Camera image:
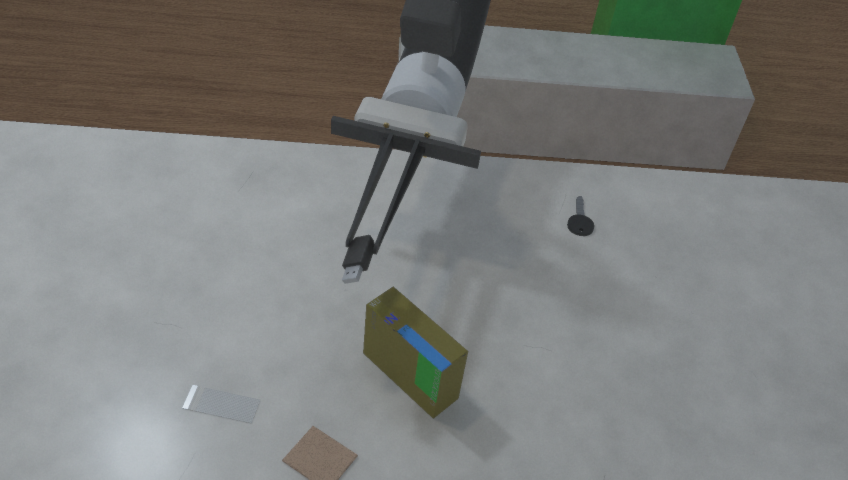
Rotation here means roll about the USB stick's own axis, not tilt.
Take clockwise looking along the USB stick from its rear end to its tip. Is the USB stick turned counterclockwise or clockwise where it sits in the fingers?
clockwise

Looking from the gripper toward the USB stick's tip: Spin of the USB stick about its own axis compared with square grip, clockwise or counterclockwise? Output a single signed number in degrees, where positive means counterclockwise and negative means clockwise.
-31.2
